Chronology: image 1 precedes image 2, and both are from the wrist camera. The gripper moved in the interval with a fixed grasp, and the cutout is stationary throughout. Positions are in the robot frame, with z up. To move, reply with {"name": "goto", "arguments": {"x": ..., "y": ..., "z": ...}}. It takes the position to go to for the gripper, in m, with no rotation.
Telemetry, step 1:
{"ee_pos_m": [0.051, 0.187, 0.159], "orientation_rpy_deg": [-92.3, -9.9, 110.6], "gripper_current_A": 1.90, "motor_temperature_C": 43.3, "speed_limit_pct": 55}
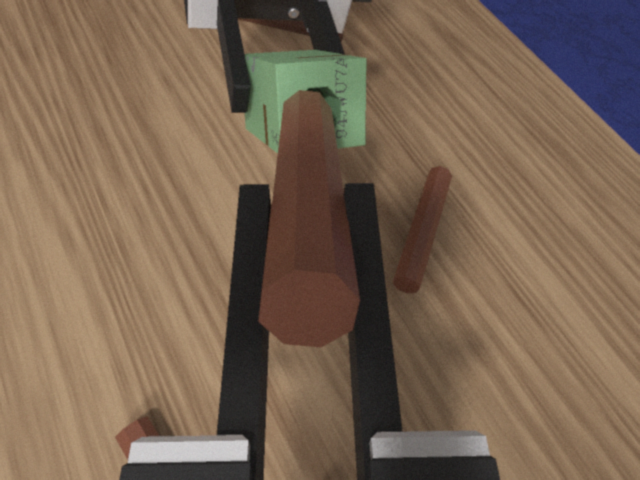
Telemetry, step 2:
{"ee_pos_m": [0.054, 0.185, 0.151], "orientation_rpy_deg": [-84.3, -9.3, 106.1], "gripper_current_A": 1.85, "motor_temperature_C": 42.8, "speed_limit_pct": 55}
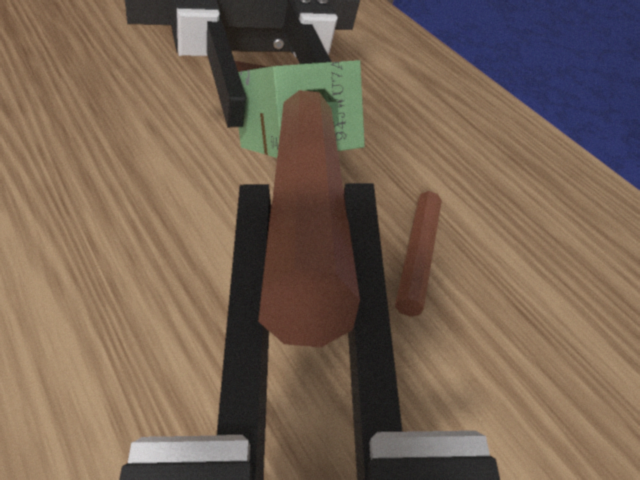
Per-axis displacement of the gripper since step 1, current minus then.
[0.003, -0.002, -0.008]
